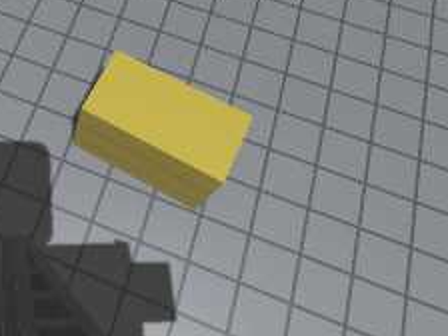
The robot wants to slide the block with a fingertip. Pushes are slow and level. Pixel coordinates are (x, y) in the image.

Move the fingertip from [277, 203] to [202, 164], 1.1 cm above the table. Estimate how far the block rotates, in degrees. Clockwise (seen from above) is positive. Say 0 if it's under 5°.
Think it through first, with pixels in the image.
In the image, it goes mostly left.
The center of mass is at [155, 131]. Projected to the push's height, it's at [151, 138].
The push's line passes through the center of mass.
Pushing left, through the center of mass, slides it with almost no turn.
Answer: 0
